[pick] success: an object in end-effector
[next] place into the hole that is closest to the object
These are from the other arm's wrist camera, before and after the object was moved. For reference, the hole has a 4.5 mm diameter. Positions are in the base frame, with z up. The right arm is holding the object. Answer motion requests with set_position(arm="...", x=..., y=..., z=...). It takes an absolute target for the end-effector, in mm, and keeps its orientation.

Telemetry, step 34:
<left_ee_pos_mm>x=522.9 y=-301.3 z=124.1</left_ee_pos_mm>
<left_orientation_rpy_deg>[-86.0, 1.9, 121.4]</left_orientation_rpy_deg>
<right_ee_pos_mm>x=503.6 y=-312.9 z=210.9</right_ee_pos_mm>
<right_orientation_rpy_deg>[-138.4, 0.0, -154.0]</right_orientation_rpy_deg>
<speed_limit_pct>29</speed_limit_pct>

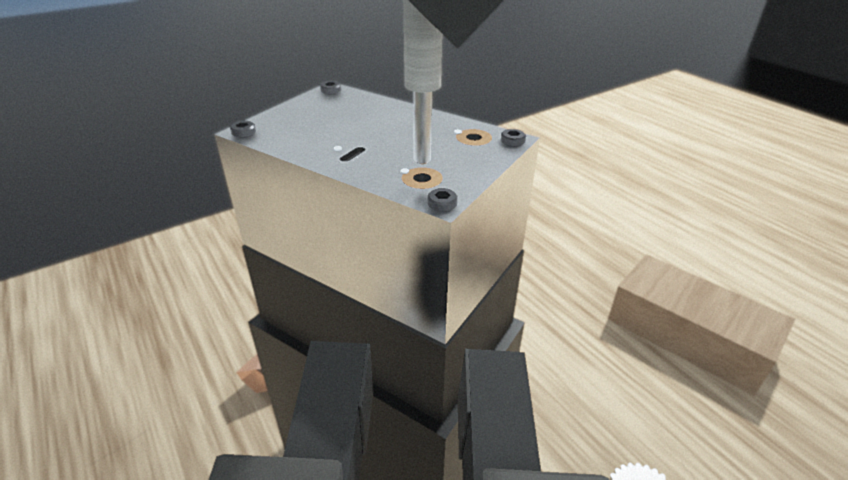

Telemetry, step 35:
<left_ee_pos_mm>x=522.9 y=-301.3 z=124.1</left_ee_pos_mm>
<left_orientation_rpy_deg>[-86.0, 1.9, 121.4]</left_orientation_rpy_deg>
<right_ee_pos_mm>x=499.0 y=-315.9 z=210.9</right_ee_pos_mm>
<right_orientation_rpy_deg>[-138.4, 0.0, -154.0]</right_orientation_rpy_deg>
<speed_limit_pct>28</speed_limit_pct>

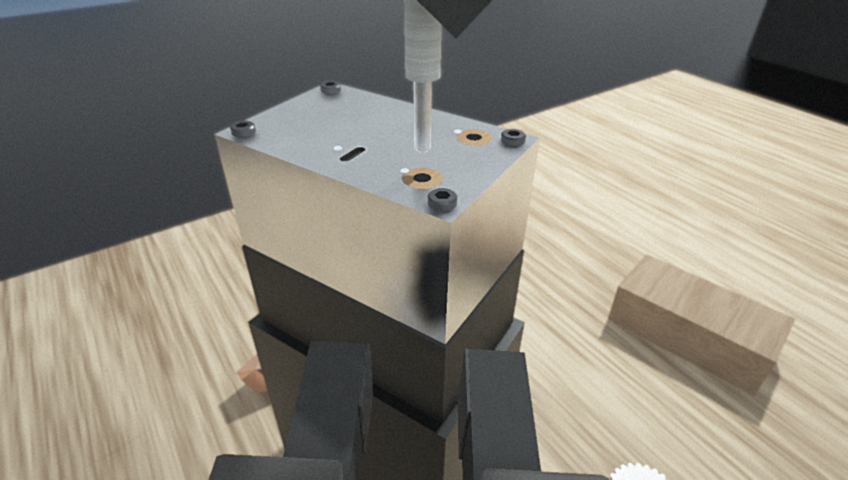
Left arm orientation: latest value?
[-86.0, 1.9, 121.4]

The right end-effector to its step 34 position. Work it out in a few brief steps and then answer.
Now at x=499.0 y=-315.9 z=210.9
Move by x=4.6 y=3.0 z=0.0
x: 499.0 + 4.6 = 503.6
y: -315.9 + 3.0 = -312.9
z: 210.9 + 0.0 = 210.9
Answer: set_position(arm="right", x=503.6, y=-312.9, z=210.9)

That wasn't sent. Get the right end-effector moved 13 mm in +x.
set_position(arm="right", x=512.0, y=-315.9, z=210.9)
